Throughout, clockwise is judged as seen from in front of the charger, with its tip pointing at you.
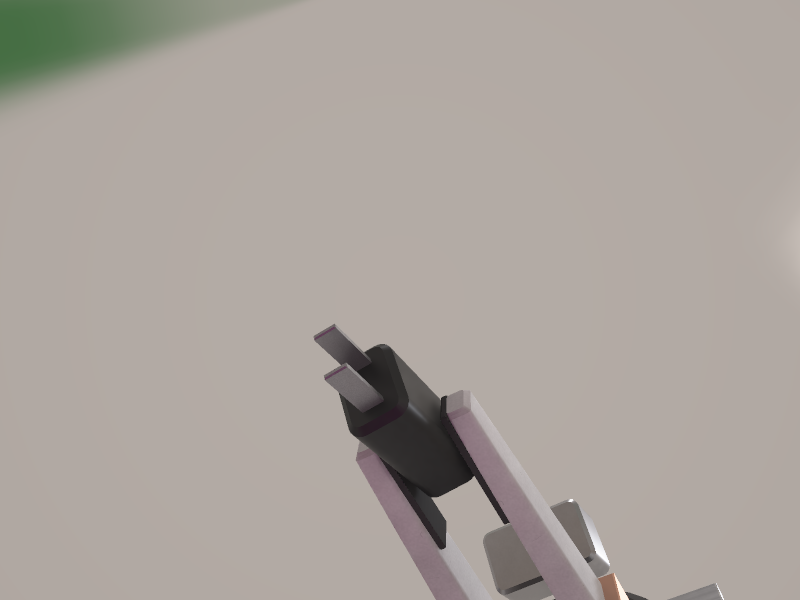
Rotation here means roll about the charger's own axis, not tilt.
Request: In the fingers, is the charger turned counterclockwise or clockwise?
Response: Counterclockwise
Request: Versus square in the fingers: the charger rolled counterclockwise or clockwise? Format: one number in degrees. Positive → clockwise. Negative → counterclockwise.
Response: -6
